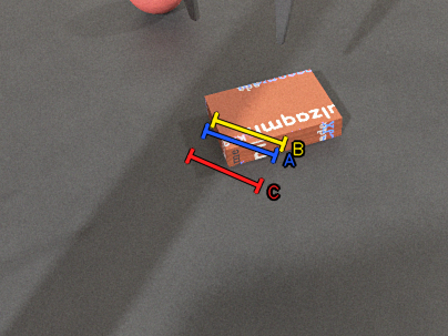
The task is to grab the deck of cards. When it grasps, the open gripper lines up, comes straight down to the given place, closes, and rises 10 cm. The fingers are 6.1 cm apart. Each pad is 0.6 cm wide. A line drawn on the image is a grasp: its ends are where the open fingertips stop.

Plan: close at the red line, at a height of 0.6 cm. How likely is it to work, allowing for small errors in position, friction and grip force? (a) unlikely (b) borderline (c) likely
a
